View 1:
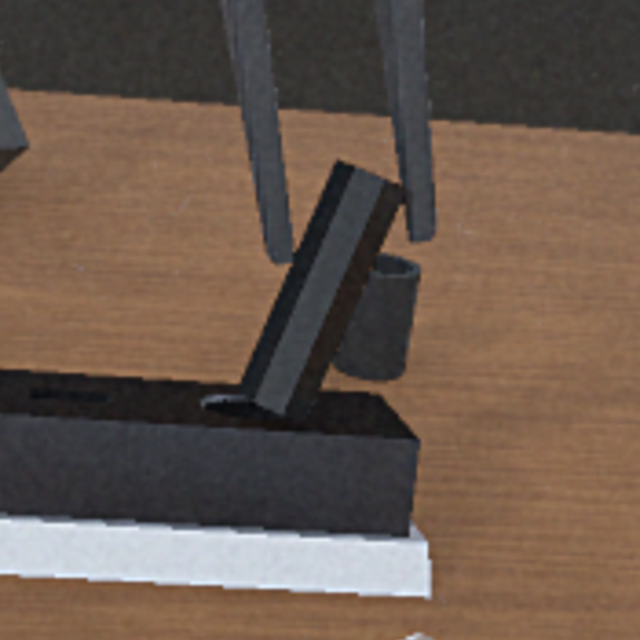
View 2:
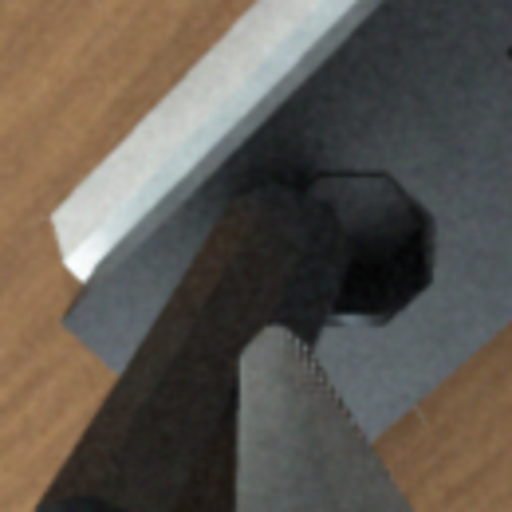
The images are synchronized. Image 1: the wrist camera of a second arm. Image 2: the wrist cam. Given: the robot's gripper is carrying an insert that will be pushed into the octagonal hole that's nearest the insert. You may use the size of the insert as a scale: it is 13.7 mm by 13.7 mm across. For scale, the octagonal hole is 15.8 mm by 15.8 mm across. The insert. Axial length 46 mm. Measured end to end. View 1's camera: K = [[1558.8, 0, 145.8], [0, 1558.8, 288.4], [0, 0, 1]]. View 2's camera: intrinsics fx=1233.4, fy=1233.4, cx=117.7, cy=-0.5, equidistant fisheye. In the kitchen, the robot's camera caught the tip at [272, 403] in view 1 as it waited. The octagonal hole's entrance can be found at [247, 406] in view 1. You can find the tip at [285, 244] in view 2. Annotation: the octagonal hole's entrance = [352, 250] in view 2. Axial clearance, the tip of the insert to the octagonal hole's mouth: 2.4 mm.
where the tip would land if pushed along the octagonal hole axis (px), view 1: [271, 416]
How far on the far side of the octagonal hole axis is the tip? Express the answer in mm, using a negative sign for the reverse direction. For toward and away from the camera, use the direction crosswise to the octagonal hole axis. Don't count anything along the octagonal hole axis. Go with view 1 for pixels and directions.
-5.3
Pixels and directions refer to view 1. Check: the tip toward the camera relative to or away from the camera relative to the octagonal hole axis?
toward
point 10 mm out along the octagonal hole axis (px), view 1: [252, 354]
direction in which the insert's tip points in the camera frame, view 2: [0.39, -0.38, 0.84]
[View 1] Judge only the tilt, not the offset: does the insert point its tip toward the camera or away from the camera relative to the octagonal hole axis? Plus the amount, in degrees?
toward, 3°
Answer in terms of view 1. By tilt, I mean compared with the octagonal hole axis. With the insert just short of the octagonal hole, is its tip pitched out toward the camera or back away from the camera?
Out toward the camera
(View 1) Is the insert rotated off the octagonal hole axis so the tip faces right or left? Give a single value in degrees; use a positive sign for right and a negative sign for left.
-18
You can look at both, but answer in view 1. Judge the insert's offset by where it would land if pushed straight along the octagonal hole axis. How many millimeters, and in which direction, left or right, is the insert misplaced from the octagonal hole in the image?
4.6 mm, right
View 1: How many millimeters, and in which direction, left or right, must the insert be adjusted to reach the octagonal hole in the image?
4.6 mm, left
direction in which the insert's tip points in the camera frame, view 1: [-0.38, 0.91, 0.14]
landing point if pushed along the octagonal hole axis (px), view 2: [287, 236]
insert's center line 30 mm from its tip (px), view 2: [185, 432]
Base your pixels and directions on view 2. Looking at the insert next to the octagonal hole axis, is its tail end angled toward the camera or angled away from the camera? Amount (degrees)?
away, 15°
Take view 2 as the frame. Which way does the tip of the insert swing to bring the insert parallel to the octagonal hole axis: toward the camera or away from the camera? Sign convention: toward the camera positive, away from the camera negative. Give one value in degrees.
-15
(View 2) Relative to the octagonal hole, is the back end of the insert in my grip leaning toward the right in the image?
No
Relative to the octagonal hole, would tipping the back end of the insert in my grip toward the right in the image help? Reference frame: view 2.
Yes
